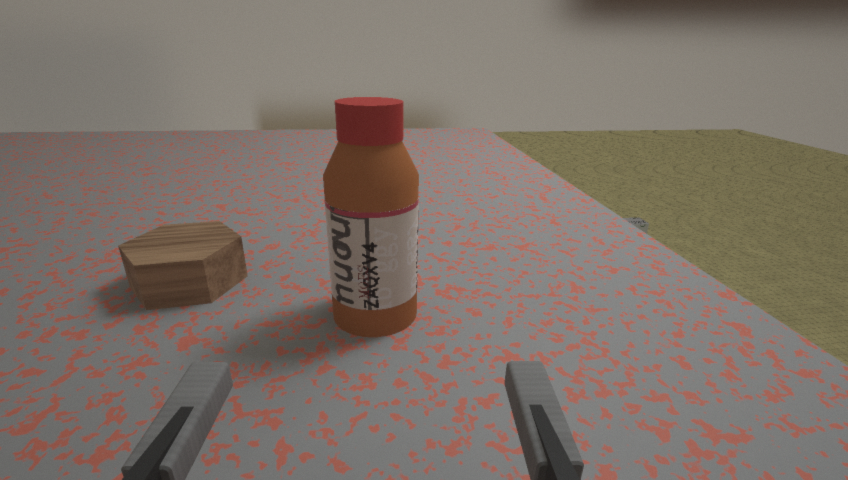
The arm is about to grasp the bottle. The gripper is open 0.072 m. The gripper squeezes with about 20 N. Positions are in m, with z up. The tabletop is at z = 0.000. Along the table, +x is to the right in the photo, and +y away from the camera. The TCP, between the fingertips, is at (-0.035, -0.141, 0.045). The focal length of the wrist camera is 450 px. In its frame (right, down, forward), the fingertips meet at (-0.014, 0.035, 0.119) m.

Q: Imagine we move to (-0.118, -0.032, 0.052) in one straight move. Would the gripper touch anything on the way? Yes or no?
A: Yes

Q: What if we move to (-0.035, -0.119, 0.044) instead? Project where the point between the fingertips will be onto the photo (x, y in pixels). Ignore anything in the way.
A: (377, 328)

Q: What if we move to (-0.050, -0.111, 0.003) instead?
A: (342, 409)
